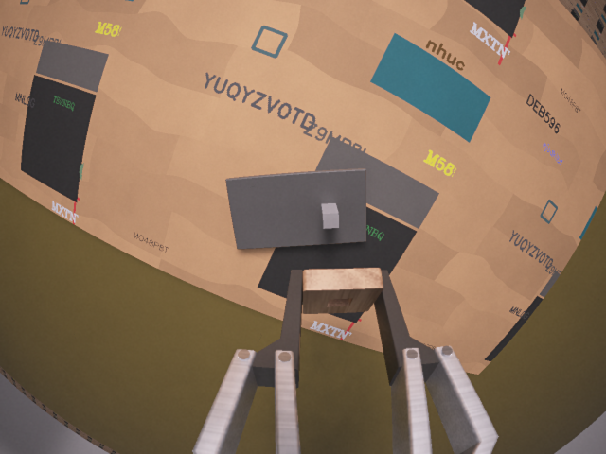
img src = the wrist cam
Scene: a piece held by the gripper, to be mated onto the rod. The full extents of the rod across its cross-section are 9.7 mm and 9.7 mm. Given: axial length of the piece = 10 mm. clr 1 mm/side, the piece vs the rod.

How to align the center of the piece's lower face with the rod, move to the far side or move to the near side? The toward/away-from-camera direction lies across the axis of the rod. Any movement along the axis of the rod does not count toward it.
Near side
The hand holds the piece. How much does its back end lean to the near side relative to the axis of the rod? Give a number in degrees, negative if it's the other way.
-34.0
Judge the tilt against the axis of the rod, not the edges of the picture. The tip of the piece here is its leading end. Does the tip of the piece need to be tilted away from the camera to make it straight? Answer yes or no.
yes
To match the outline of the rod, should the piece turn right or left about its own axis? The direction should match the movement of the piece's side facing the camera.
Left
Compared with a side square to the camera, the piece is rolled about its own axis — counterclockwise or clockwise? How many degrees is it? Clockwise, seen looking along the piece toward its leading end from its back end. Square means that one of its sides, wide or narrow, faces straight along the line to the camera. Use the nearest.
8.3° clockwise
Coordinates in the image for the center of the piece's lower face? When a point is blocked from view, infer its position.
(338, 283)
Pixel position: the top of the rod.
(331, 220)
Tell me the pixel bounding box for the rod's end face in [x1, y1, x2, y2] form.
[322, 212, 339, 228]
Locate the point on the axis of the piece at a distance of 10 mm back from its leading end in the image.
(339, 301)
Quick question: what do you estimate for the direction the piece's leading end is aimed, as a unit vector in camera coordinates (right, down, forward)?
[-0.02, -0.83, 0.55]
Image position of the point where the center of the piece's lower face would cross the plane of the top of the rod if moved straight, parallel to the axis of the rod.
(332, 248)
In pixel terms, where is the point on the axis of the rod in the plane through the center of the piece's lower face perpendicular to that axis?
(337, 251)
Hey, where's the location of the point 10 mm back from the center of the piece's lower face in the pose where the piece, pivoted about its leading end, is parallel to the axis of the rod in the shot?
(340, 294)
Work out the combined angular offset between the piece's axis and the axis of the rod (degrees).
34.3
